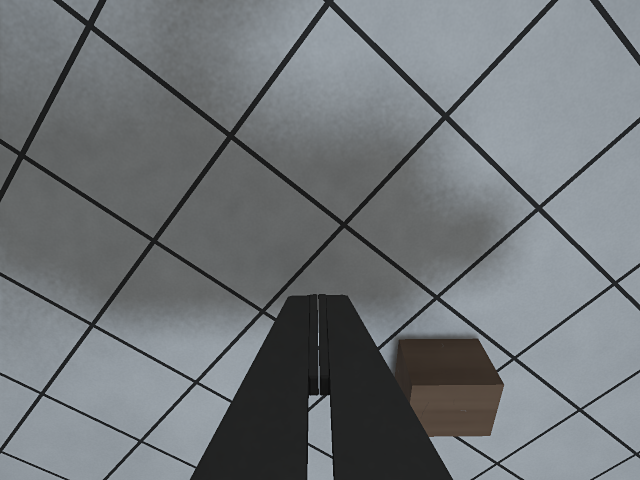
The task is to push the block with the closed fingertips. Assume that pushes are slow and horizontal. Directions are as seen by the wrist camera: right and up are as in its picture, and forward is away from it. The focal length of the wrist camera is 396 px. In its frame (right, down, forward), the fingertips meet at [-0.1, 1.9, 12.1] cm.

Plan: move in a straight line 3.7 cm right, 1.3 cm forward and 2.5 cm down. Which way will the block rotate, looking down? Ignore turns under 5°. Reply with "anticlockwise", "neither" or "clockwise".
neither
